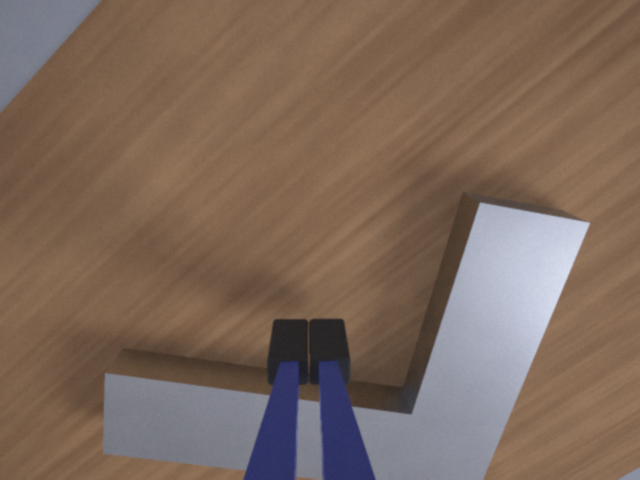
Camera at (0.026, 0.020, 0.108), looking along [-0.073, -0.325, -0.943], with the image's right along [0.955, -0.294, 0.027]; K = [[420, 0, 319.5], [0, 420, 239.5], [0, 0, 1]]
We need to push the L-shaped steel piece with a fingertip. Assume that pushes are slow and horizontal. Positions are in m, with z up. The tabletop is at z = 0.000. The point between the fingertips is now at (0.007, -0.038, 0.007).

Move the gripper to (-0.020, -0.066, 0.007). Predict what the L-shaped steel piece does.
It slides, and turns counterclockwise by about 20° (seen from above).

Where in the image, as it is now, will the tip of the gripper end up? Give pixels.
(249, 432)

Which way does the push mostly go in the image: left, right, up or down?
down

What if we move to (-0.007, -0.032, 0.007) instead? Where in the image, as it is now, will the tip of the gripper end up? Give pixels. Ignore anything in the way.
(252, 324)
